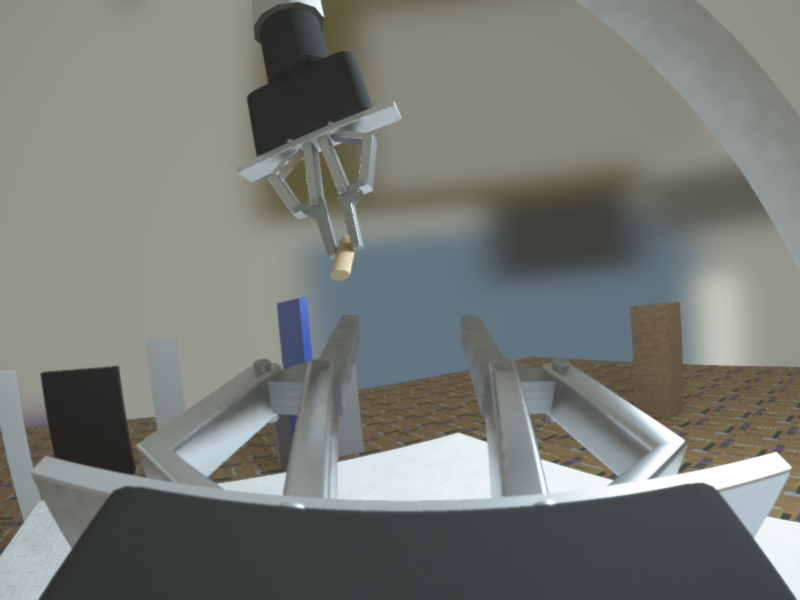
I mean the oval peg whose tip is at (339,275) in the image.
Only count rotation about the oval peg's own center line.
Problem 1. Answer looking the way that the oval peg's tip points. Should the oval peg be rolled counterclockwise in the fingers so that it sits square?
no
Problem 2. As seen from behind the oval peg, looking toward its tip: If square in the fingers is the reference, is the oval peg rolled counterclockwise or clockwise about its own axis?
counterclockwise
